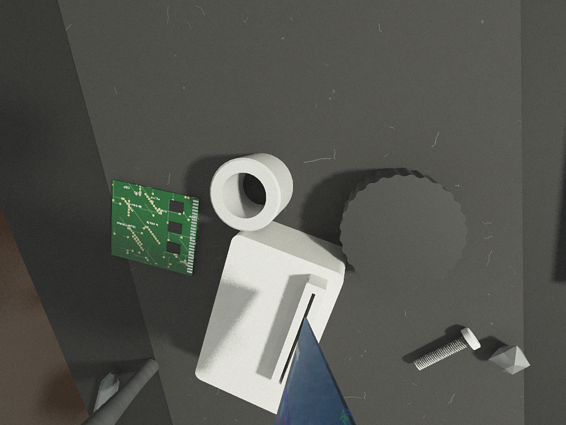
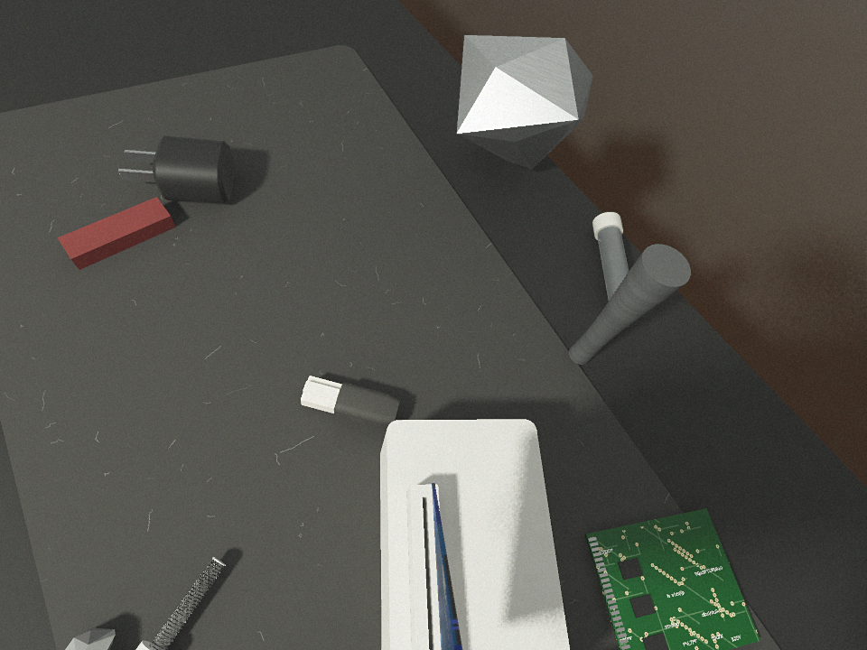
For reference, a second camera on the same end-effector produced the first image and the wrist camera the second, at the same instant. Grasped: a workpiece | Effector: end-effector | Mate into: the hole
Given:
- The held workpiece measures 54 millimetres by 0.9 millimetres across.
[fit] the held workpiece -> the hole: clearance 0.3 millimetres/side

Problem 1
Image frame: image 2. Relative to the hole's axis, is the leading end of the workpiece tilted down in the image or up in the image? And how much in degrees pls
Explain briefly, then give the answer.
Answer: Leading end at (439, 586)
20 mm back along its center line: (443, 623)
If it were straight, that would be at (453, 584)
The difference has a component of 39.0 px down in the image
At about 4.95 px/mm, that's 39.0 / 4.95 = 7.9 mm
Its back end leans asin(7.9 / 20) = 23° that way, so its leading end points up in the image
Answer: 23° up
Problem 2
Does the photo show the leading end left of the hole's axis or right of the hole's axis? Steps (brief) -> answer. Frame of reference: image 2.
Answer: Leading end at (439, 586), hole at (428, 587)
Gap along the axis ≈ 27.5 mm
Pushed straight in, it lands at (424, 588)
Its miss has a component of 4.7 px left
Scale that way ≈ 3.18 px/mm
Offset = 4.7 / 3.18 = 1.5 mm
Answer: Left
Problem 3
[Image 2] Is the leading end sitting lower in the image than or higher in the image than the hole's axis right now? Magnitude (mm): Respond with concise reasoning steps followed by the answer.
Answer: Leading end at (439, 586), hole at (428, 587)
Gap along the axis ≈ 27.5 mm
Pushed straight in, it lands at (424, 588)
Its miss has a component of 1.2 px down in the image
Scale that way ≈ 3.59 px/mm
Offset = 1.2 / 3.59 = 0.3 mm
Answer: 0.3 mm lower
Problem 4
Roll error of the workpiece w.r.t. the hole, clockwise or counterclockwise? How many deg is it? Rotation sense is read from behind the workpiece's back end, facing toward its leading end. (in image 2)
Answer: 2° counterclockwise
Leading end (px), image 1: (286, 382)
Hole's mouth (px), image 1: (295, 341)
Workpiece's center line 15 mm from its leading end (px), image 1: (288, 399)
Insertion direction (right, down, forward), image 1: [0.22, -0.24, 0.94]
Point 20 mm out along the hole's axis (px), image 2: (439, 586)
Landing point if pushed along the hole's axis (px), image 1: (298, 342)
